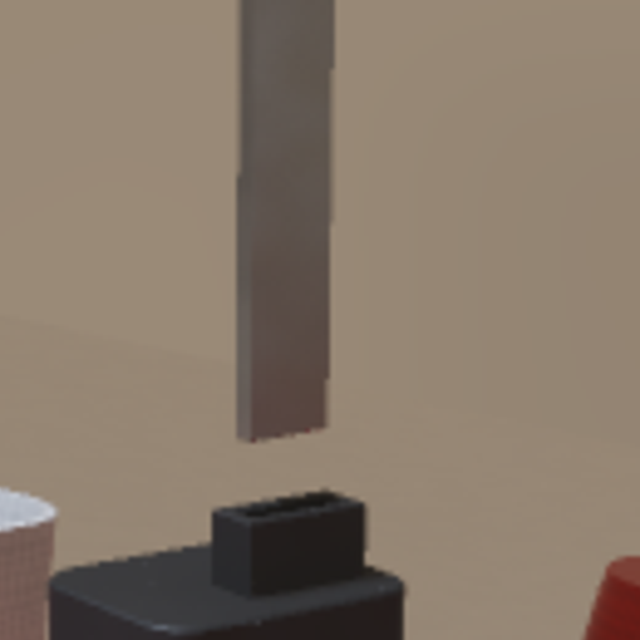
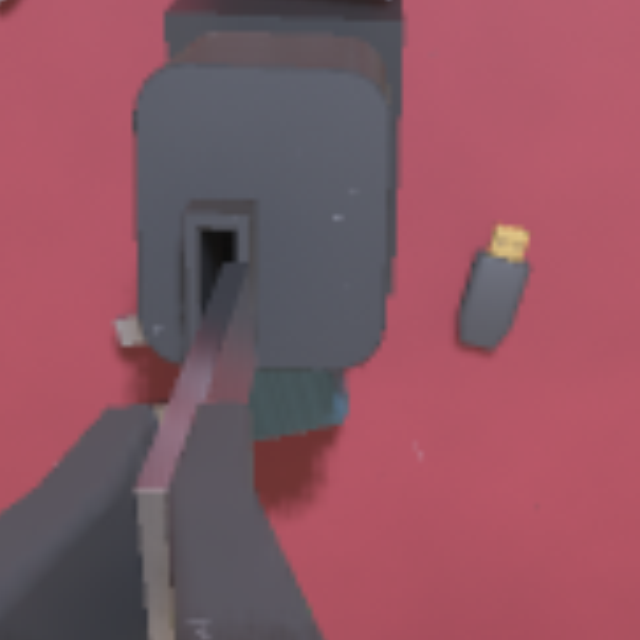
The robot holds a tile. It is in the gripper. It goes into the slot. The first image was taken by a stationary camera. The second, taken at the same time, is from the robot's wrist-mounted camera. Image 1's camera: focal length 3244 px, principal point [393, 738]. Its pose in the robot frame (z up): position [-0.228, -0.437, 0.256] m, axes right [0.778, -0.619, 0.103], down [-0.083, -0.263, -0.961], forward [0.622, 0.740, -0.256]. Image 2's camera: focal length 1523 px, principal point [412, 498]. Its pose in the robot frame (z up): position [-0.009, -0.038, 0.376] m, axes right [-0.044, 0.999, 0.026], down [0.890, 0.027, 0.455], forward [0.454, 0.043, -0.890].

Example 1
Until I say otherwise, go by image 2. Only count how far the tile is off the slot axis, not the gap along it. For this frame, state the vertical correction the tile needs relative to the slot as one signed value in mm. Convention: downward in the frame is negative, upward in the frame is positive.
+1.6 mm
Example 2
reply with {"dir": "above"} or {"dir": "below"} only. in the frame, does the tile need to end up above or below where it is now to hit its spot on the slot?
{"dir": "above"}
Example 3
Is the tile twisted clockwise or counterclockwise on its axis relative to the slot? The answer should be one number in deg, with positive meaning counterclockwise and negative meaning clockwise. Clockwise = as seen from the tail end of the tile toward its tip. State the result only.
4
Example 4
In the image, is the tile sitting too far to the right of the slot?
Yes
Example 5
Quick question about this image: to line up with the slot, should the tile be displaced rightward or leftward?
It should be displaced leftward.
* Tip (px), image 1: [282, 433]
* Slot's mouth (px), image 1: [289, 505]
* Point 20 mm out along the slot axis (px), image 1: [291, 374]
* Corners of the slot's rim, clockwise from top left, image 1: [234, 509], [323, 494], [343, 501], [254, 516]
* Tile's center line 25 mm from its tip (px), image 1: [284, 268]
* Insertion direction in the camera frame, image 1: [-0.02, 0.95, 0.32]
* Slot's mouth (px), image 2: [217, 287]
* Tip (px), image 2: [240, 314]
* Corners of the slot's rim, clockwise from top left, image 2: [200, 230], [234, 231], [235, 342], [201, 341]
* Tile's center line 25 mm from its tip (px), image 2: [225, 363]
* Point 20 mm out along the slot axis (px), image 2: [204, 321]
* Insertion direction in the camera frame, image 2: [-0.03, -0.36, 0.93]
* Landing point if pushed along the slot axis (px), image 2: [245, 297]
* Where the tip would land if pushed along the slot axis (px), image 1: [281, 498]
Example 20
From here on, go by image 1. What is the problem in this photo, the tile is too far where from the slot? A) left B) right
A
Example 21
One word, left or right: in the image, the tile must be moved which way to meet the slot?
right
